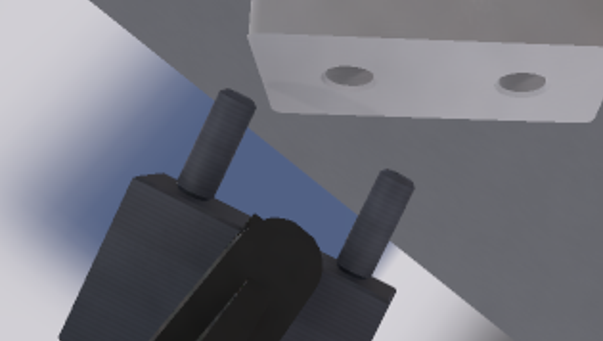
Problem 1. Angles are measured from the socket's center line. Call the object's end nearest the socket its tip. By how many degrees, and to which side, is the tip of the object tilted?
24° to the right
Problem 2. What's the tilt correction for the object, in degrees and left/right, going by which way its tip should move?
24° left
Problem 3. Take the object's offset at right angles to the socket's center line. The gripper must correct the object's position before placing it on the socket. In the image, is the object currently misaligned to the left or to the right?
To the left
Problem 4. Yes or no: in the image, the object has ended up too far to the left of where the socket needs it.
Yes
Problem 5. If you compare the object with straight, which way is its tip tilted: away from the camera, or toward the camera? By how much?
Toward the camera, 26 degrees
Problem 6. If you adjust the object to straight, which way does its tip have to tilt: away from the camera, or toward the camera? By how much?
Away from the camera, 26 degrees
